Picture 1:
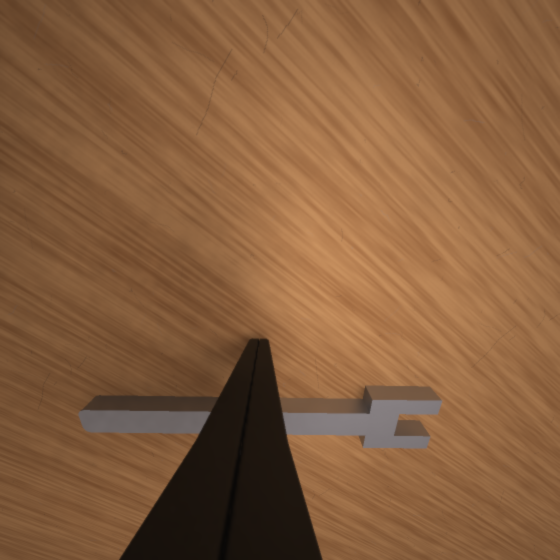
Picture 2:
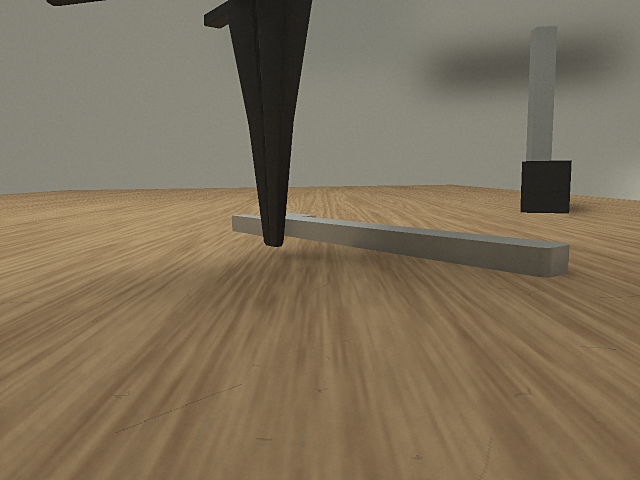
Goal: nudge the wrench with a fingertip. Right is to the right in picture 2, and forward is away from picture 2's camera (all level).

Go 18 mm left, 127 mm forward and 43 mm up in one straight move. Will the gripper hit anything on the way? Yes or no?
No
